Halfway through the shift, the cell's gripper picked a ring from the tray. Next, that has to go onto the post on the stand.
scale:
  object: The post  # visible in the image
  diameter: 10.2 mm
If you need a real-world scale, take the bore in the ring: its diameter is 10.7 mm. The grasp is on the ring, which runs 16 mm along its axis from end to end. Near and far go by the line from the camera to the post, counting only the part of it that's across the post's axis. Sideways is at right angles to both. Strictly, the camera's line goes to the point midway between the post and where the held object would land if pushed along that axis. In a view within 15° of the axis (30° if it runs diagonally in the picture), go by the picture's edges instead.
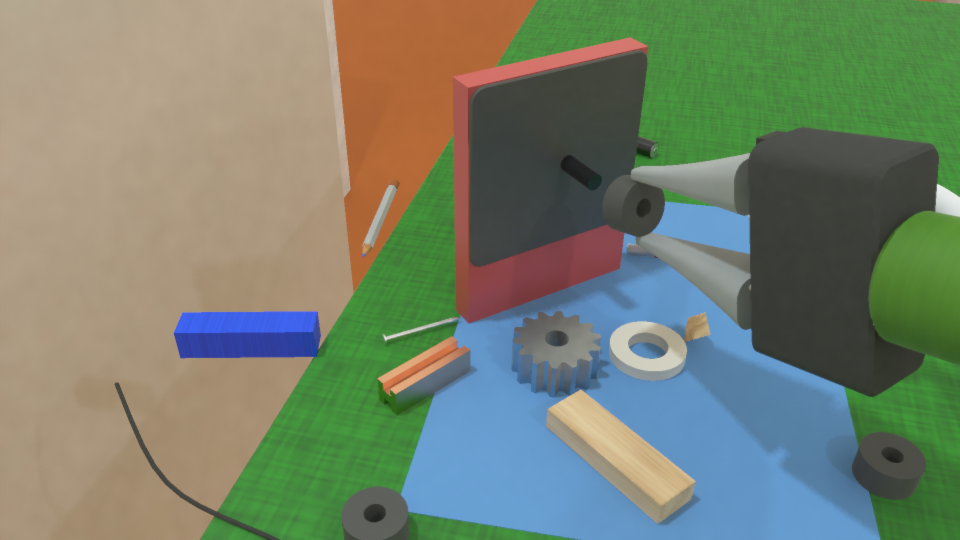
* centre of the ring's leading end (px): [623, 202]
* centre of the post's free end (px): [594, 182]
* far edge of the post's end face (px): [599, 186]
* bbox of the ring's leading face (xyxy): [601, 174, 644, 230]
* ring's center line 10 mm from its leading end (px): [636, 206]
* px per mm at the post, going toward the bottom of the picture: 1.8
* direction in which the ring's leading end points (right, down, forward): [-0.55, -0.25, 0.80]
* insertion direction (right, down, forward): [-0.51, -0.50, 0.70]
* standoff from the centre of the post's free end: 28.0 mm
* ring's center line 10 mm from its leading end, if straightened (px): [635, 211]
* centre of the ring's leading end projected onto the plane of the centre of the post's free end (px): [593, 181]
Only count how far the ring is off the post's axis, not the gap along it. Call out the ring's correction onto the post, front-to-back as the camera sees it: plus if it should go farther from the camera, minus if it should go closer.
+2.0 mm
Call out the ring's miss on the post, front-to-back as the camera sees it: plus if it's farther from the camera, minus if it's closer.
-2.0 mm
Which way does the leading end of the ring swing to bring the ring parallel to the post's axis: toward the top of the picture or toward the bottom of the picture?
up
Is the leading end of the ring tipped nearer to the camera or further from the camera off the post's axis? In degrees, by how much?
further, 7°
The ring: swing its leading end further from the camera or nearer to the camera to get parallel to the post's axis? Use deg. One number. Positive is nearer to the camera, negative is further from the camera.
7
